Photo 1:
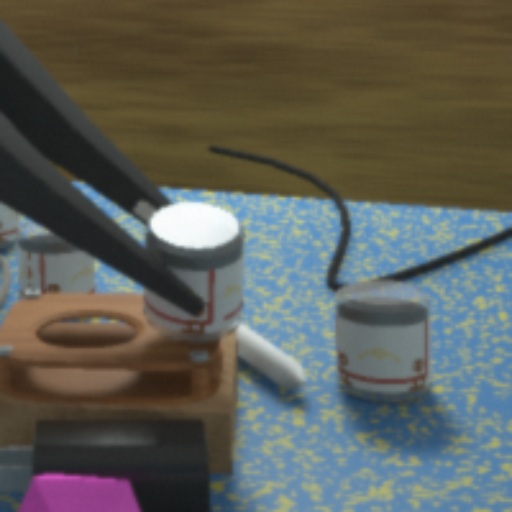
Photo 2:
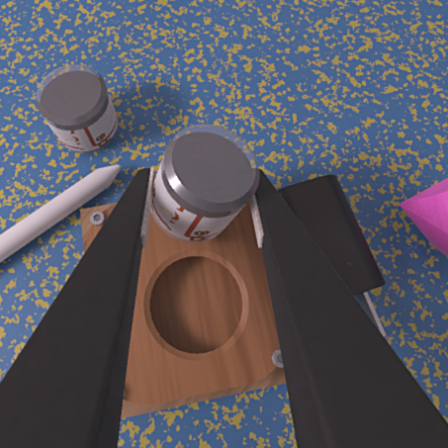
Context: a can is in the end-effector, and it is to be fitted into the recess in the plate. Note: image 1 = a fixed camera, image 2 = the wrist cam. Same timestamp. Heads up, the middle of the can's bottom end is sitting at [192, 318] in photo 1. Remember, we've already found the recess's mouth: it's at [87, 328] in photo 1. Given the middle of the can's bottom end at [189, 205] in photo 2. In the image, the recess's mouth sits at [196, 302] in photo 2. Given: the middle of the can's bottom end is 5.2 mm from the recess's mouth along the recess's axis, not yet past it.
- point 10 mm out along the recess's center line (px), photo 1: [85, 297]
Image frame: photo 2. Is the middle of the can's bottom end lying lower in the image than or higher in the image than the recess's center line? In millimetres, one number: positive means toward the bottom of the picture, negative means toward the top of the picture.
-33.2
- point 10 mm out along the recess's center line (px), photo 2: [196, 300]
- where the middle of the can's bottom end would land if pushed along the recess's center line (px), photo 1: [192, 335]
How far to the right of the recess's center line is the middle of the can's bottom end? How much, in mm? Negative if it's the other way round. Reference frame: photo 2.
-2.4
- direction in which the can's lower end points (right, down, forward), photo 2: [-0.23, 0.47, 0.85]
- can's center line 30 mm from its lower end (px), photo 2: [212, 166]
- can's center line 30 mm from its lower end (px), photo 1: [194, 232]
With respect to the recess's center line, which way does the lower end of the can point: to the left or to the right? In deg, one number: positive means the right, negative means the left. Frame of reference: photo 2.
-14
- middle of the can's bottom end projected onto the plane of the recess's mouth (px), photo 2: [189, 209]
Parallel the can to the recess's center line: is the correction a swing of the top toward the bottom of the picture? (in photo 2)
yes
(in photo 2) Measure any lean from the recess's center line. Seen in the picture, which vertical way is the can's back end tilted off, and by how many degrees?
Up, 7°
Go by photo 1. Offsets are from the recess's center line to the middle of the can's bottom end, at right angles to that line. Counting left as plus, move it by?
32.5 mm
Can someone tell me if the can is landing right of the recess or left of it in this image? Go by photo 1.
It's landing right of it.
